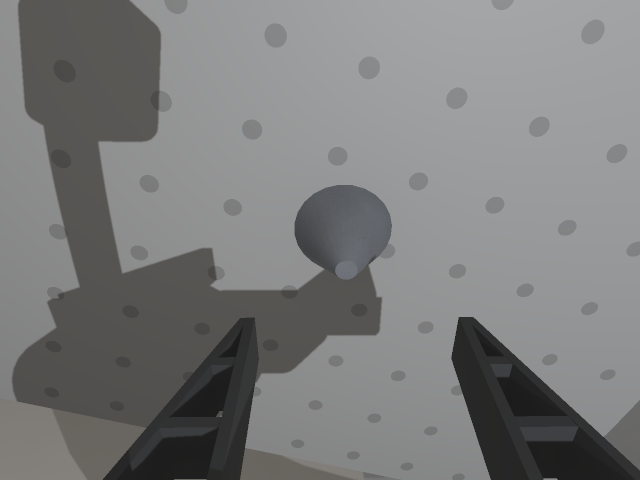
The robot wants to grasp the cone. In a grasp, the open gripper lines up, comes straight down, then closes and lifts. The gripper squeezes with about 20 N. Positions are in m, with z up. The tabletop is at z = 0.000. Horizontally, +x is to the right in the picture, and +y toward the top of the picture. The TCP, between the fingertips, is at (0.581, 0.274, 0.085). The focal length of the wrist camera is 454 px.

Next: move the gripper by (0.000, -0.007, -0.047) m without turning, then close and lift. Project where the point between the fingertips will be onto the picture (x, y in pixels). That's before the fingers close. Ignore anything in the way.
(346, 272)

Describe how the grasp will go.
The fingers miss it, and close on air.
